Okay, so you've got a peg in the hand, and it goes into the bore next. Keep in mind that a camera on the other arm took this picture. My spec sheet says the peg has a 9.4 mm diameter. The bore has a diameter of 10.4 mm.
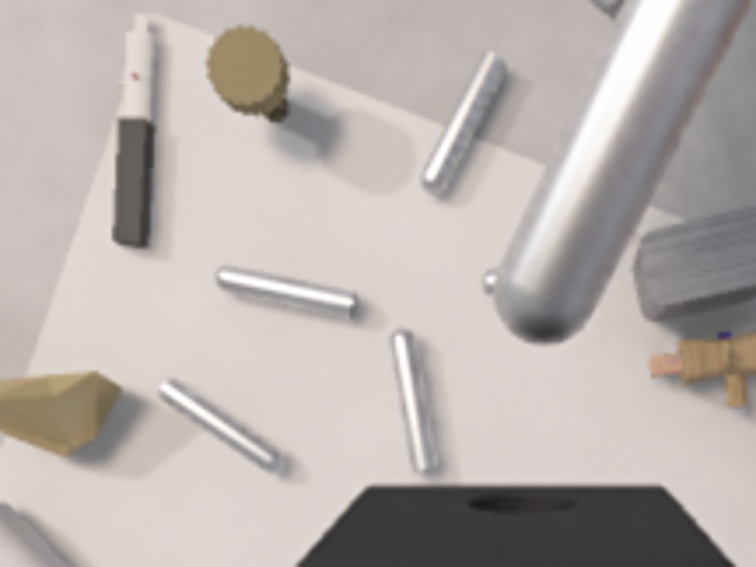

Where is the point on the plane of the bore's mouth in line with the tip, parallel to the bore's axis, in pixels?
(521, 506)

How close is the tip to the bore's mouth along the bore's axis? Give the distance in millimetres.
15.3 mm

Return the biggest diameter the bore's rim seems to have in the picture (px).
108

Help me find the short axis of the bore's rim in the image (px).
20

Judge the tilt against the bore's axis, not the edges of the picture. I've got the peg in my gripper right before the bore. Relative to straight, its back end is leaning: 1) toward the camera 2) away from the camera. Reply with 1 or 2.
1

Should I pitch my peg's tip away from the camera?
No.

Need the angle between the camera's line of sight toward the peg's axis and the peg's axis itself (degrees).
84

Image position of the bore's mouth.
(523, 502)

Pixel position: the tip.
(522, 339)

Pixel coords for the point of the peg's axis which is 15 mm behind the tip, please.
(600, 179)

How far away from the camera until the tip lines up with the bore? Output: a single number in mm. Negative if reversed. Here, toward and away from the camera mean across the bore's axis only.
2.0

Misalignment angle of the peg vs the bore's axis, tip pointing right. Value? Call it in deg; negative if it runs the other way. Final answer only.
-27

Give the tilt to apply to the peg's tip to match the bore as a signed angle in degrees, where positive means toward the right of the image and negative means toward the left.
+27°

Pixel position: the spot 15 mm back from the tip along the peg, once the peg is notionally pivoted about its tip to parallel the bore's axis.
(522, 161)
